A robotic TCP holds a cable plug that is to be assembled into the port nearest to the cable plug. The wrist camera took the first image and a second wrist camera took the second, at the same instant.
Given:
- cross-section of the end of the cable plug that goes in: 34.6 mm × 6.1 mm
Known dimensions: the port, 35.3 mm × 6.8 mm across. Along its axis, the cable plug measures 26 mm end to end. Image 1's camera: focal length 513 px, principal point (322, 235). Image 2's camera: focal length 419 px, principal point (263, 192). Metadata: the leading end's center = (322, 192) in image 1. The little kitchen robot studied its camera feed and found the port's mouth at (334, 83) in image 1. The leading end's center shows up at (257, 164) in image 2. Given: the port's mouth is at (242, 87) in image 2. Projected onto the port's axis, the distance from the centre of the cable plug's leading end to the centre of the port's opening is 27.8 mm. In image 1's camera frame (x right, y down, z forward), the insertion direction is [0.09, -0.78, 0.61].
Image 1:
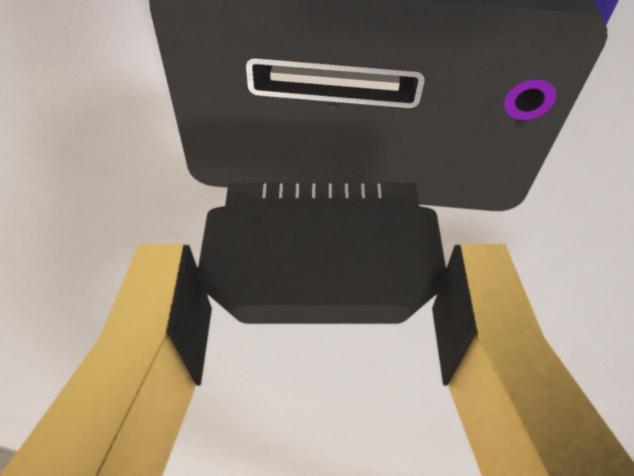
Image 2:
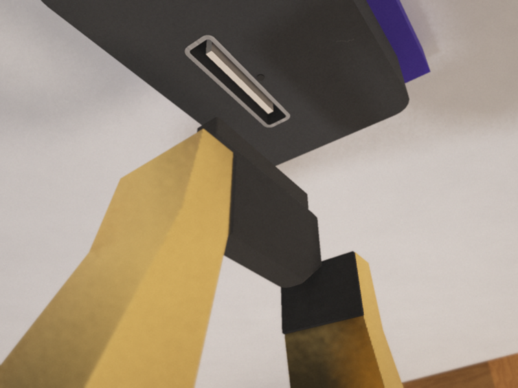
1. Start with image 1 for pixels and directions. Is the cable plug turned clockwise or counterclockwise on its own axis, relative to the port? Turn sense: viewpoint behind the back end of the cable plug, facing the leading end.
Counterclockwise
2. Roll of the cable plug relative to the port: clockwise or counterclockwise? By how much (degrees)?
2° counterclockwise
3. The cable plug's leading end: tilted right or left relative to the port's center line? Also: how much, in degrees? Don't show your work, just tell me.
5° left
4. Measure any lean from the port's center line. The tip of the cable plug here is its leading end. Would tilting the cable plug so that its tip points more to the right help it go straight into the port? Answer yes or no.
yes
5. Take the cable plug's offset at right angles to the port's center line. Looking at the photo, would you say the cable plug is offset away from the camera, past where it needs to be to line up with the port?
Yes
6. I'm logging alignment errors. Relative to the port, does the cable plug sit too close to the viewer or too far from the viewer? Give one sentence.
It sits too far from the viewer.
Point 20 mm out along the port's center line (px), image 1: (326, 147)
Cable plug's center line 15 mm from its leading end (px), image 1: (322, 259)
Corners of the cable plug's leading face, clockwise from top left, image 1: (227, 181), (416, 181), (411, 203), (232, 203)
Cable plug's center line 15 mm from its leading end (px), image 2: (257, 217)
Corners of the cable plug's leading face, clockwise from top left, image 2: (196, 128), (217, 115), (308, 194), (288, 202)
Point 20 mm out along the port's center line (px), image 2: (242, 144)
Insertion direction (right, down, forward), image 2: [-0.03, -0.85, 0.52]
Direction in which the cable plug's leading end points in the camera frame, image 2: [0.00, -0.80, 0.59]
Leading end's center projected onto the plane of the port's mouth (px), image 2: (255, 80)
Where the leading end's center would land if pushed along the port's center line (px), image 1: (332, 100)
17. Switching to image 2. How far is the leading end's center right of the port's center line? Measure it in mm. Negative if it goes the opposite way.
+4
